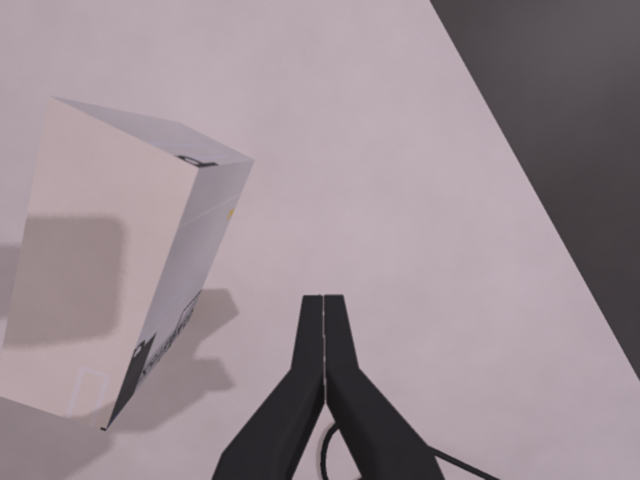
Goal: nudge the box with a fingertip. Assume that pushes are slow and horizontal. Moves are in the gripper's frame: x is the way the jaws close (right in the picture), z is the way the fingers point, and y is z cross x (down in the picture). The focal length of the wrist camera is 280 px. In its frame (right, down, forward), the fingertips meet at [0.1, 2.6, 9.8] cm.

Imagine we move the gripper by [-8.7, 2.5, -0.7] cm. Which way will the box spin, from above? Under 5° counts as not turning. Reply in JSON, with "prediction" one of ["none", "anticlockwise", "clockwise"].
{"prediction": "clockwise"}

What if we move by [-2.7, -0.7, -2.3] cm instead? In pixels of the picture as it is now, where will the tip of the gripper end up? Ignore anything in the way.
[225, 360]

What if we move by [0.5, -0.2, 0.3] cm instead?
[337, 303]

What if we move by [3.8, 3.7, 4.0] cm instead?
[392, 303]

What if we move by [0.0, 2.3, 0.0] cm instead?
[325, 354]

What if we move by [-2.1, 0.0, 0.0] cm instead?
[262, 315]

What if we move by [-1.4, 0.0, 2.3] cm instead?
[289, 273]
